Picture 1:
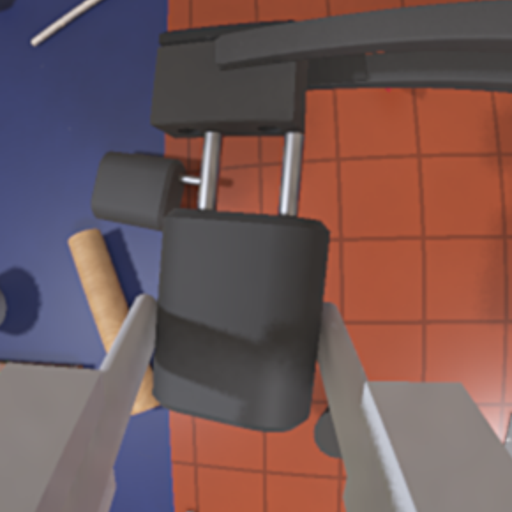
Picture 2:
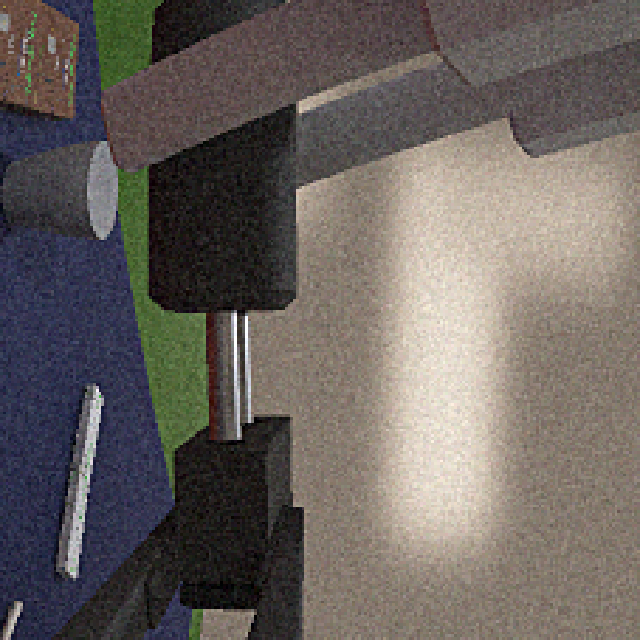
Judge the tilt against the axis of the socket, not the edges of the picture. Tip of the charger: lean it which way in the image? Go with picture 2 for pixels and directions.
Left
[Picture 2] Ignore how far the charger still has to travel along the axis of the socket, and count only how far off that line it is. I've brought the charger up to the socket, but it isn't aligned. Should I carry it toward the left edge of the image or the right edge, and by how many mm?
The right edge, 1.0 mm
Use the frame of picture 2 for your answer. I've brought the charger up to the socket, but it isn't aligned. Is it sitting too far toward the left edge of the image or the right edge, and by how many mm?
The left edge, 1.0 mm
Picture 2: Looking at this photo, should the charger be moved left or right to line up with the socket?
It should be moved right.
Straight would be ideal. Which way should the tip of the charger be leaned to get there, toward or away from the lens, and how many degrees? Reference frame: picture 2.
Away from the lens, 2.9°
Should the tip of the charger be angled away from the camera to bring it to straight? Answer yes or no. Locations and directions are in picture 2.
yes
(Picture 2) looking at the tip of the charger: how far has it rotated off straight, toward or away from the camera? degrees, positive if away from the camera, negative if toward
-2.9°
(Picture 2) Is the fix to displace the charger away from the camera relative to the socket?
Yes
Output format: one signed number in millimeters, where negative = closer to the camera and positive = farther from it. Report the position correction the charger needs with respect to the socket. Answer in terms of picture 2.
6.0
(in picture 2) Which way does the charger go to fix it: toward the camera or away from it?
Away from the camera, 6.0 mm.
